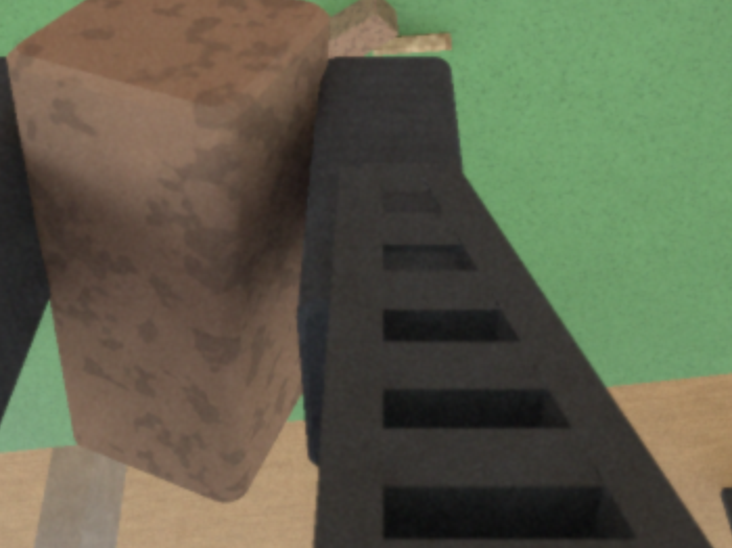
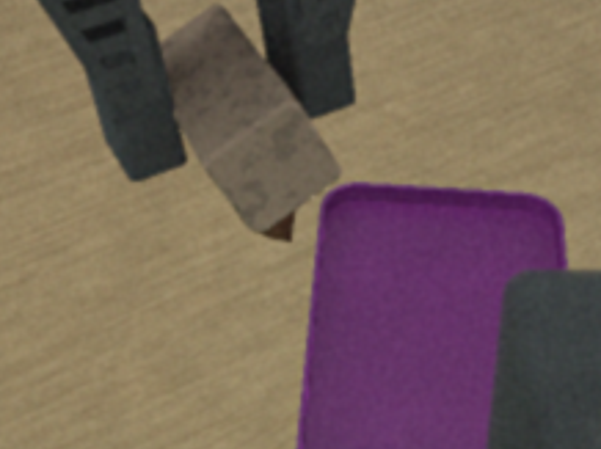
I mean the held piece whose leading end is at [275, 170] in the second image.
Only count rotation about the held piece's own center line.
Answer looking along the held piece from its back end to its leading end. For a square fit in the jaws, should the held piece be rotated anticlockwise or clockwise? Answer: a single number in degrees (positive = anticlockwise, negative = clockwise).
20

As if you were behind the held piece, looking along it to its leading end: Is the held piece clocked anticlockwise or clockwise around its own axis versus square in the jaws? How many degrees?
clockwise, 20°

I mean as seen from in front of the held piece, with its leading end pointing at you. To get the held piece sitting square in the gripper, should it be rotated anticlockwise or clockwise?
clockwise
